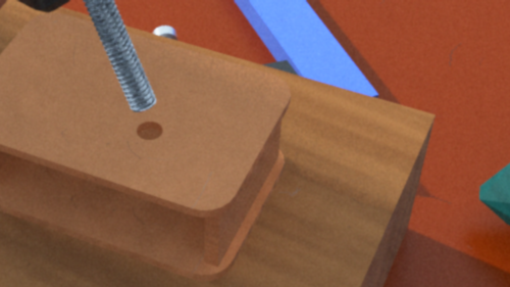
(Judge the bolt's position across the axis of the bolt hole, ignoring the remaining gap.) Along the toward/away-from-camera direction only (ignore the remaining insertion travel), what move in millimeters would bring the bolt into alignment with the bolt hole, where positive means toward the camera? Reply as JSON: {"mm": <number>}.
{"mm": -11.0}

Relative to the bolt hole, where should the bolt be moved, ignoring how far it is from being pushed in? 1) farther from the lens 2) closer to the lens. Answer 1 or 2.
1

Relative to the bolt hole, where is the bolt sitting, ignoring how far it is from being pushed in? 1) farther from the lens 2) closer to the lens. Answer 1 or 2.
2

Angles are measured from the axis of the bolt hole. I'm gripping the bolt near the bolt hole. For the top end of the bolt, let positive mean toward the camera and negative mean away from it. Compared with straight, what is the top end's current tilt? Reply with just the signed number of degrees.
-15

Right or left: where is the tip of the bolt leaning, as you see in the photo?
right

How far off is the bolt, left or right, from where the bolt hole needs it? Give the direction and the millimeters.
0.8 mm left

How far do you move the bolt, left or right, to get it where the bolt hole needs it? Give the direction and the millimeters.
0.8 mm right
